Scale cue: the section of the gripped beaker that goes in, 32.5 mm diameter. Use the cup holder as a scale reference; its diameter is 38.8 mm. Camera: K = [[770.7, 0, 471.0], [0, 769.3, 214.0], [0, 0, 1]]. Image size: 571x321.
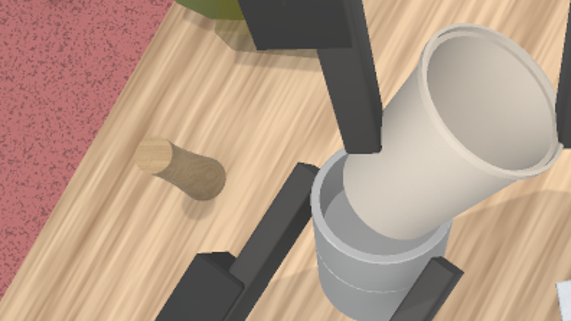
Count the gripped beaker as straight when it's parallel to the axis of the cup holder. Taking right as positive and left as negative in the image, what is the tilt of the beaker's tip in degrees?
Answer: -26°
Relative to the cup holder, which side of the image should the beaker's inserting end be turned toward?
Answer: Right
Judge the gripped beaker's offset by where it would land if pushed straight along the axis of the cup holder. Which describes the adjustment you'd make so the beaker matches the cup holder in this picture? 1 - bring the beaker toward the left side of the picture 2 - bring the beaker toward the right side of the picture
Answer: 1
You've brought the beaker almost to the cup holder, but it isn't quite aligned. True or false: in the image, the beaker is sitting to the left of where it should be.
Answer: False
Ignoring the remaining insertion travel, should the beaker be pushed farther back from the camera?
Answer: Yes.
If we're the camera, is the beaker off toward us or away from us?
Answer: toward us
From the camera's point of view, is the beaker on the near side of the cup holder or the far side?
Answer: The near side.
